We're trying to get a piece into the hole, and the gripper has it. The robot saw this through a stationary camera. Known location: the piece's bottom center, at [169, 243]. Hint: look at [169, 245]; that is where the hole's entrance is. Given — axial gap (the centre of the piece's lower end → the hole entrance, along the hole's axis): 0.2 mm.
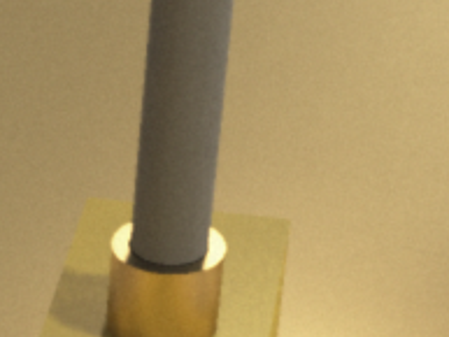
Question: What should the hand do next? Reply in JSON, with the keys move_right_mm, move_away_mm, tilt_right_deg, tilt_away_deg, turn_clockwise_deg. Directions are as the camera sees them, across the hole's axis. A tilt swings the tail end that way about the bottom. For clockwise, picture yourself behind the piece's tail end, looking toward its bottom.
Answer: {"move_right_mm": 0.0, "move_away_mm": 0.1, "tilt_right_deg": 0, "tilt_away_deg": 0, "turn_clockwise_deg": 0}
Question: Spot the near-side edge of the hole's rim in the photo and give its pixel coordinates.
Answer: [167, 266]
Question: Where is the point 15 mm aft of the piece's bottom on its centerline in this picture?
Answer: [181, 112]
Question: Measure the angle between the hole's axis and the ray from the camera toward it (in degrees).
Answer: 58.7
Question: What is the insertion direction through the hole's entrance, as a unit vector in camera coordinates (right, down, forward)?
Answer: [-0.16, 0.91, 0.38]
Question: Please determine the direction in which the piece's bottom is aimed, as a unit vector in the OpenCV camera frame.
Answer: [-0.16, 0.91, 0.39]
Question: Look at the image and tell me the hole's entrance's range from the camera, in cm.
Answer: 24.7 cm
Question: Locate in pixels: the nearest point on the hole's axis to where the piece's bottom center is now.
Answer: [169, 243]
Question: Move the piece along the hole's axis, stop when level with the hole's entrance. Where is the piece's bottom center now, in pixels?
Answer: [169, 245]
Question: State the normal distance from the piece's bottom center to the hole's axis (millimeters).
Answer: 0
